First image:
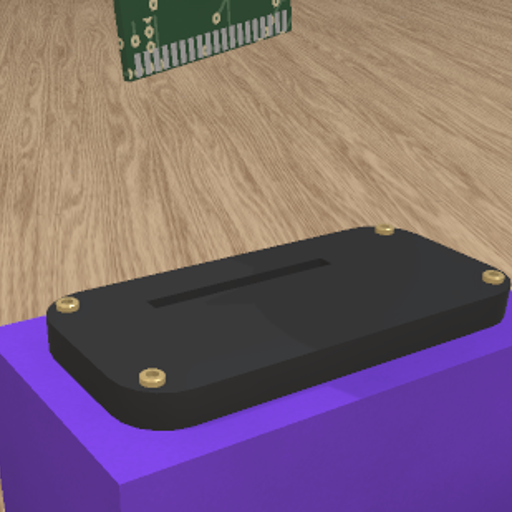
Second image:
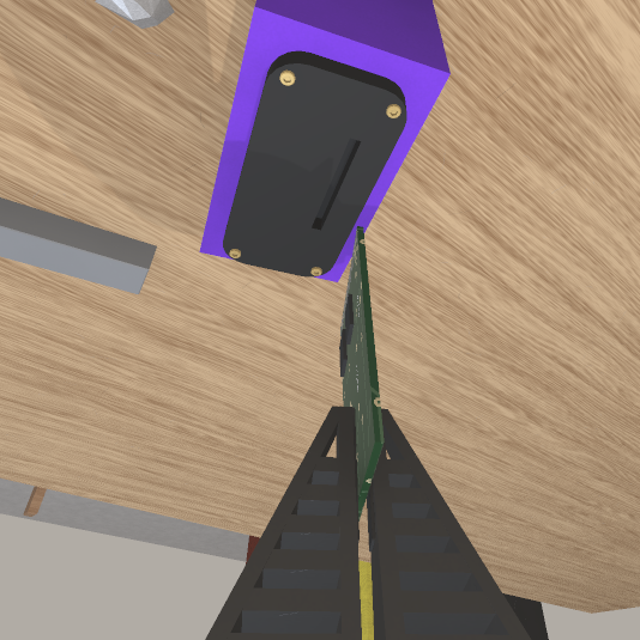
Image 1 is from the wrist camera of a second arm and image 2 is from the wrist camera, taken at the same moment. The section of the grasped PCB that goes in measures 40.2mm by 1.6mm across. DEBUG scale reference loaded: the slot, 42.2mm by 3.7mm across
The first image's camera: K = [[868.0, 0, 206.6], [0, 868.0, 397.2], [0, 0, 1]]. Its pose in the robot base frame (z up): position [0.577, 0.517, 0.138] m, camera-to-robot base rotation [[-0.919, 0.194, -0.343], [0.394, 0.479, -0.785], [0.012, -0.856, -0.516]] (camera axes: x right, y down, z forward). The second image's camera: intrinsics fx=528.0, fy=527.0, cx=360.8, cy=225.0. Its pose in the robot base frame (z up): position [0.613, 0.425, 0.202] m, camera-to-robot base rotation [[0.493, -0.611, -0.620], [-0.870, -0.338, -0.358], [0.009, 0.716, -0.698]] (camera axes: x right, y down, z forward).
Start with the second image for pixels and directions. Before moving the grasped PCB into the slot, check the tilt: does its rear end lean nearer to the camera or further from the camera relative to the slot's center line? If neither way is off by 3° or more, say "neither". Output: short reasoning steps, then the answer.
Leading end at (350, 281)
50 mm back along its center line: (361, 460)
If it were straight, that would be at (349, 470)
The difference has a component of 8.6 px nearer to the camera
At about 1.82 px/mm, that's 8.6 / 1.82 = 4.7 mm
Its rear end leans asin(4.7 / 50) = 5° that way, so its leading end points further from the camera
=> nearer
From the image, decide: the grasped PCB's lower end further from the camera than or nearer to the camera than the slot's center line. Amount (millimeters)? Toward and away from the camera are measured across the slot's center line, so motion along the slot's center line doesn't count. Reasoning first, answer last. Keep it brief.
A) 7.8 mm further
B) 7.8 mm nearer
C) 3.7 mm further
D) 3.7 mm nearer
The second image: leading end at (350, 281), slot at (334, 188)
The first image: leading end at (213, 54), slot at (243, 281)
Let g be the gap along the axis, d the offset away from the second image's camera, and s the offset to the right in the second image
s ≈ 5.6 mm
In the second image it looks 25.4 mm out along the axis: 0.67 g + 0.75 d - 0.02 s = 25.4
In the first image it looks 39.0 mm out along the axis: 0.92 g + 0.32 d + 0.24 s = 39.0
Solving: g = 42.2 mm, d = -3.7 mm
=> D
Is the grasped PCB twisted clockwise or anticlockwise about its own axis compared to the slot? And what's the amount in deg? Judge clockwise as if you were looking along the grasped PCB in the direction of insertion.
13° anticlockwise
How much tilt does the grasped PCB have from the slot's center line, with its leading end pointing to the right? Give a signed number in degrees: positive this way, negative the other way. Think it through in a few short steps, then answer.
Leading end at (350, 281)
50 mm back along its center line: (361, 460)
If it were straight, that would be at (349, 470)
The difference has a component of 11.4 px to the right
At about 4.87 px/mm, that's 11.4 / 4.87 = 2.3 mm
Its rear end leans asin(2.3 / 50) = 3° that way, so its leading end points to the left
=> -3
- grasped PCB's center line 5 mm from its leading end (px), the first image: (211, 24)
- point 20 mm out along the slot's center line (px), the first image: (247, 182)
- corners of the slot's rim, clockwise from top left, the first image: (146, 301), (320, 258), (332, 263), (155, 308)
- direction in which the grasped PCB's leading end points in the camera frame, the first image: [0.08, 0.83, 0.55]
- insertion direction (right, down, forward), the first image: [-0.01, 0.86, 0.52]
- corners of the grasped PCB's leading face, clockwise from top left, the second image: (356, 226), (363, 226), (345, 327), (340, 327)
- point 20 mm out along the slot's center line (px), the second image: (332, 231)
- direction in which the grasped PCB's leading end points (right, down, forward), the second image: [-0.06, -0.65, 0.76]
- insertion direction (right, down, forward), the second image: [-0.01, -0.72, 0.70]
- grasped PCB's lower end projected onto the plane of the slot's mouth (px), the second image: (351, 180)
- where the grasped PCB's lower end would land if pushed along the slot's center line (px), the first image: (210, 279)
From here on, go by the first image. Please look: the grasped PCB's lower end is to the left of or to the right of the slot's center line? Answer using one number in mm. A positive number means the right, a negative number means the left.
-6.6
